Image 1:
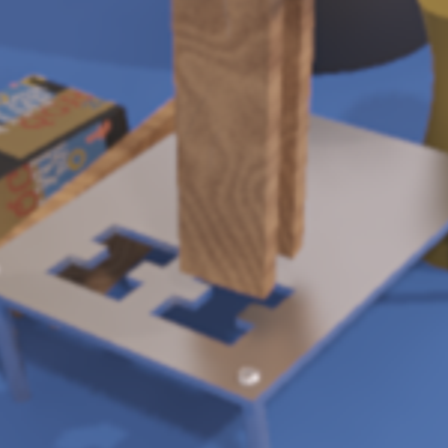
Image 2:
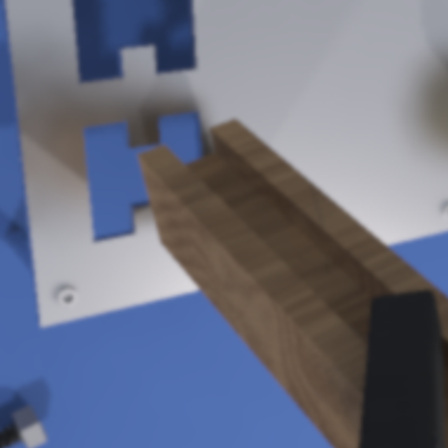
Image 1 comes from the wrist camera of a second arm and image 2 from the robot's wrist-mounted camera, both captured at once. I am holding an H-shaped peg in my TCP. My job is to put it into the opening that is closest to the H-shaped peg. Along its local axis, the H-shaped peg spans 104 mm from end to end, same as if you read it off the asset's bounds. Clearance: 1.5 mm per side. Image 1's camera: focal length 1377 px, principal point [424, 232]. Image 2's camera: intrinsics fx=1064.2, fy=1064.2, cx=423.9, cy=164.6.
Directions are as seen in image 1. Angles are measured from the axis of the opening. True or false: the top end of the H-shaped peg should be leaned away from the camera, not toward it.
True
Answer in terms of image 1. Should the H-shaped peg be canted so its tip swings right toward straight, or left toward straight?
Right
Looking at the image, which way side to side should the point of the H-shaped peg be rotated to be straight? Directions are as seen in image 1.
Right
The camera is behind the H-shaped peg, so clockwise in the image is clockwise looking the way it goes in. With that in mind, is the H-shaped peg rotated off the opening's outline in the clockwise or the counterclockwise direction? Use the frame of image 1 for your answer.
It's rotated off in the counterclockwise direction.
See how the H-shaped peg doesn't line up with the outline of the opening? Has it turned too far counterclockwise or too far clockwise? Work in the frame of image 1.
counterclockwise
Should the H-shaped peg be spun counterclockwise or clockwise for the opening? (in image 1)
Clockwise
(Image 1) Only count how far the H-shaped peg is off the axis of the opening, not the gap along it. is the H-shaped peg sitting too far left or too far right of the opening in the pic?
too far right
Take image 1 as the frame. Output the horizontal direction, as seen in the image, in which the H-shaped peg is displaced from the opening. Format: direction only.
right
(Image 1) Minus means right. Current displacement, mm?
-5.6 mm
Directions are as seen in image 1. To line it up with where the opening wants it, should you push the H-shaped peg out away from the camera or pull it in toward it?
Pull in
